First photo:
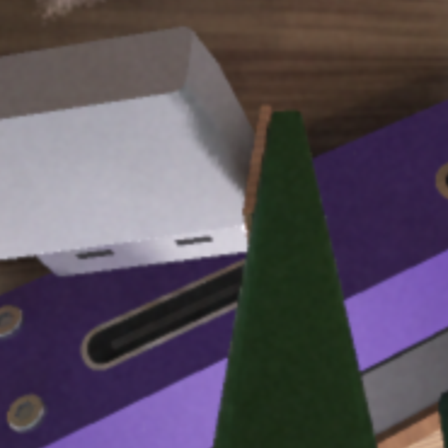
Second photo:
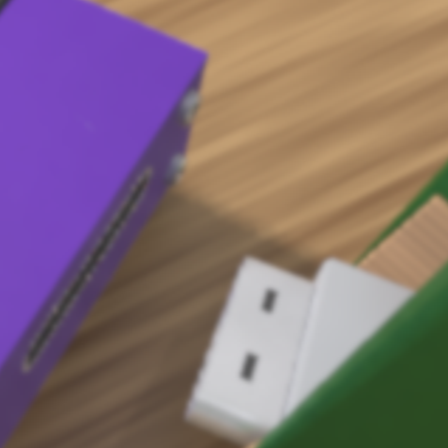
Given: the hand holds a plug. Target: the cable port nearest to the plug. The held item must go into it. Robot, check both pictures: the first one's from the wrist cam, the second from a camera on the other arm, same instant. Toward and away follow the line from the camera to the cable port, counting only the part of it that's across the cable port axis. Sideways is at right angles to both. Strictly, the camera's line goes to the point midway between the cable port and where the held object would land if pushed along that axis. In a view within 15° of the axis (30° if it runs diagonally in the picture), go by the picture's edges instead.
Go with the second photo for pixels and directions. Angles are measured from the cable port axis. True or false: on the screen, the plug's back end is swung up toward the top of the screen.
True
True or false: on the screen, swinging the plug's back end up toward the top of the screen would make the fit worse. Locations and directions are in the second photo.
True
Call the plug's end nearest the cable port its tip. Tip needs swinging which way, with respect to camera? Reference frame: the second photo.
Away from the camera.
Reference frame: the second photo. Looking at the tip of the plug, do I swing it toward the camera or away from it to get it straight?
Away
